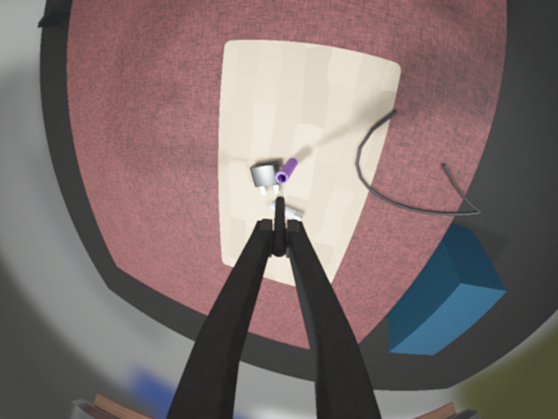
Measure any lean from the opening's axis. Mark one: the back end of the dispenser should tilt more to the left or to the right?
left
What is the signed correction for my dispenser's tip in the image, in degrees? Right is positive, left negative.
15°
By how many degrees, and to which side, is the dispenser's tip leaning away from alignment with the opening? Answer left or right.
15 degrees, left
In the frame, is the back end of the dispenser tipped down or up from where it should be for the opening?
up
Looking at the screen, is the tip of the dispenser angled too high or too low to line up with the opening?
Too low
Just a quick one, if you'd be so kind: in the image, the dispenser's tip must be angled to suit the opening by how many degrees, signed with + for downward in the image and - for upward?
-3°
